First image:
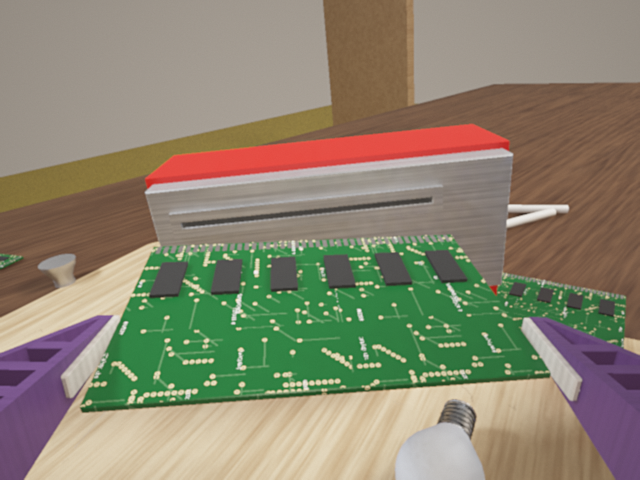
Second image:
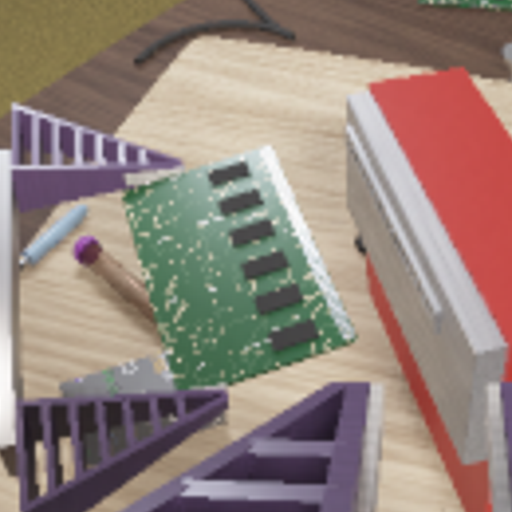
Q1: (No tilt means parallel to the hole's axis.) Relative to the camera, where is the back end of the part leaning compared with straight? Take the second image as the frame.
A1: Away from the camera
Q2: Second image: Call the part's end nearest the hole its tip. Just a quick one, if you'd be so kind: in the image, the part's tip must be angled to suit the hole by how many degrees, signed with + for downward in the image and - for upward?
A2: +7.0°
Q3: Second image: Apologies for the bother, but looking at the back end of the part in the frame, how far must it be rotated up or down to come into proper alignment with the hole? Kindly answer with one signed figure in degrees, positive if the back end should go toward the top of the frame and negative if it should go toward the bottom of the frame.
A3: +7.0°
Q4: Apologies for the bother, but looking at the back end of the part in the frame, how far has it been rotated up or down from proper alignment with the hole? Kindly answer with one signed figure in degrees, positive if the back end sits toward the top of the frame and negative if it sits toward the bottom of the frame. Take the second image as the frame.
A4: -7.0°
